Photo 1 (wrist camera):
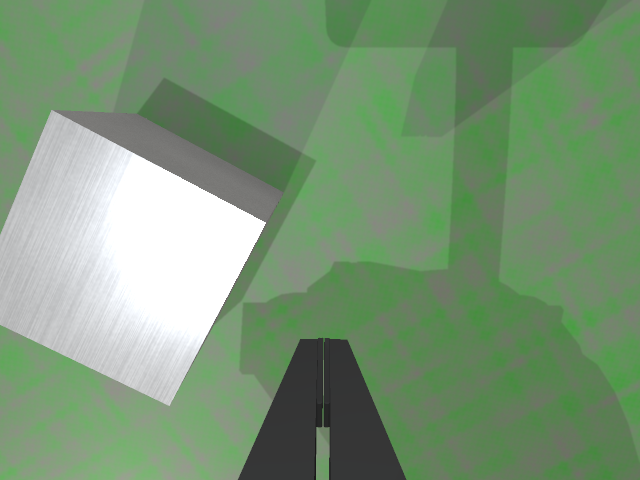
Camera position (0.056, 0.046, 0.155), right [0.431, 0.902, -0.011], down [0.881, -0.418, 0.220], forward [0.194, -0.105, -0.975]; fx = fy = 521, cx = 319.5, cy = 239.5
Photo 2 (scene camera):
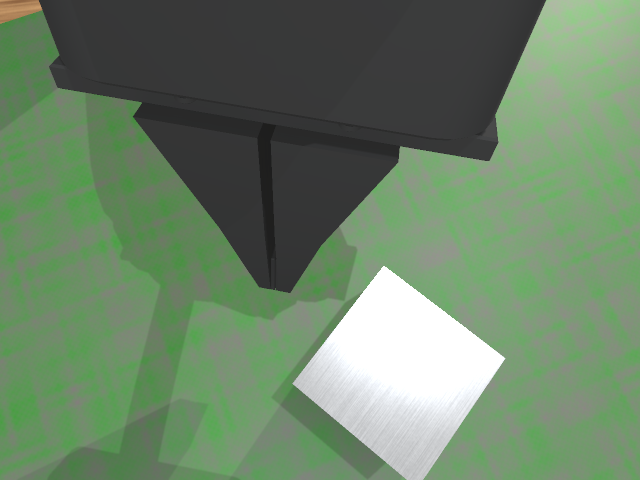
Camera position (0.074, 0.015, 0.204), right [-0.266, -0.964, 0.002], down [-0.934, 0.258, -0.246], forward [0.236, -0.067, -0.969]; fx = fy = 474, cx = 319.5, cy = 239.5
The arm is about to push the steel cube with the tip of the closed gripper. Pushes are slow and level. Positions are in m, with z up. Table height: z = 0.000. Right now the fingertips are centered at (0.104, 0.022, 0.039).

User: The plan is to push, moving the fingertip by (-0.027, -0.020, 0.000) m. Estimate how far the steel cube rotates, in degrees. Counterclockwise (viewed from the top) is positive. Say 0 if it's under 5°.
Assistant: 0
